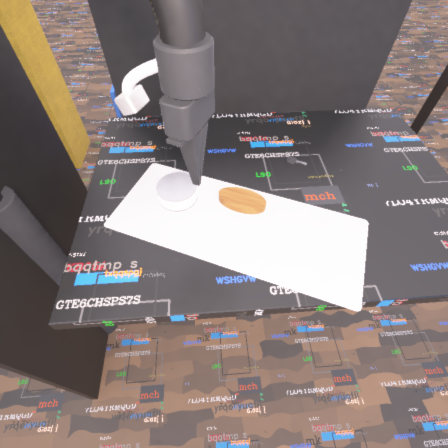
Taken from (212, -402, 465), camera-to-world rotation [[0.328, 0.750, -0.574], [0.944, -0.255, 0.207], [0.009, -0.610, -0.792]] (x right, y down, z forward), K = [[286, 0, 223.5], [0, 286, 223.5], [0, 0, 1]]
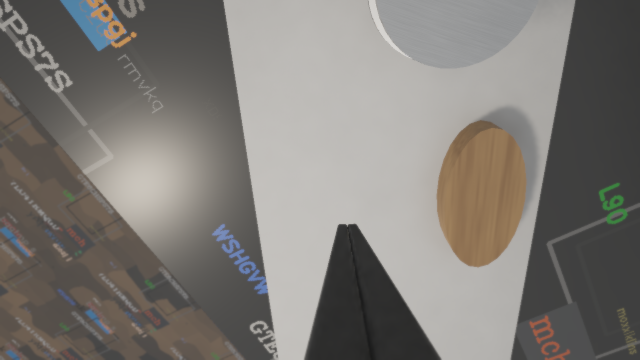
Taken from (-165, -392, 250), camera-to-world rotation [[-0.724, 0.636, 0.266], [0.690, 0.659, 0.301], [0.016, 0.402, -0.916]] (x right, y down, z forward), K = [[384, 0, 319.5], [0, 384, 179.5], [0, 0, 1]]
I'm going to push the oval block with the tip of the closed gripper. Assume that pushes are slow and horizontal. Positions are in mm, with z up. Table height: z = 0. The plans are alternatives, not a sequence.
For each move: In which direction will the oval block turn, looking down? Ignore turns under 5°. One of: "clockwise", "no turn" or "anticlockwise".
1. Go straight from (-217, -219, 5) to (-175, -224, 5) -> no turn
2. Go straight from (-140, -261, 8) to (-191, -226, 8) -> clockwise
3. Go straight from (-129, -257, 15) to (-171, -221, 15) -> no turn
